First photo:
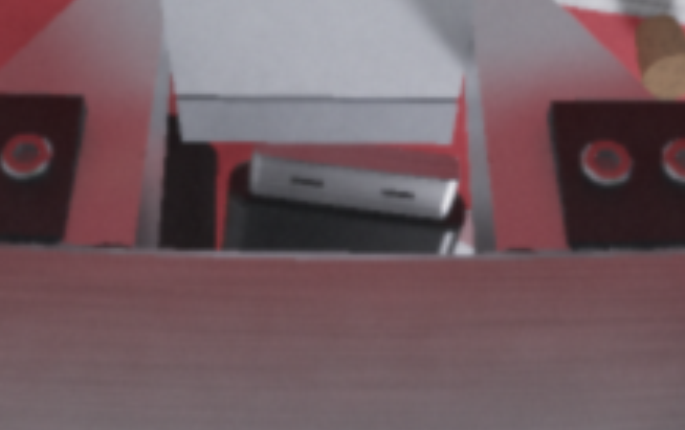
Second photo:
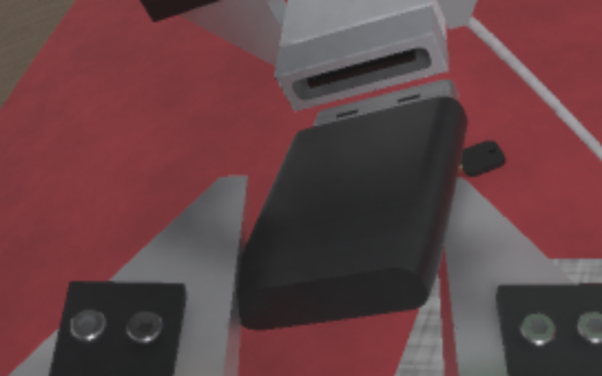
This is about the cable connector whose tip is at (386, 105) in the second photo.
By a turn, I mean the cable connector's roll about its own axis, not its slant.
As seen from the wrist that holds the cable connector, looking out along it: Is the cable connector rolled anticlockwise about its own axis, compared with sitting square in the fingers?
Yes
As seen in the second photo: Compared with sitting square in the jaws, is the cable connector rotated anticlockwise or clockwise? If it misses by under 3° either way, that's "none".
Anticlockwise
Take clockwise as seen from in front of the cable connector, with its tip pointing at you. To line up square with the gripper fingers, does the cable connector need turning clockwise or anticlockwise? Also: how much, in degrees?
24.9° anticlockwise
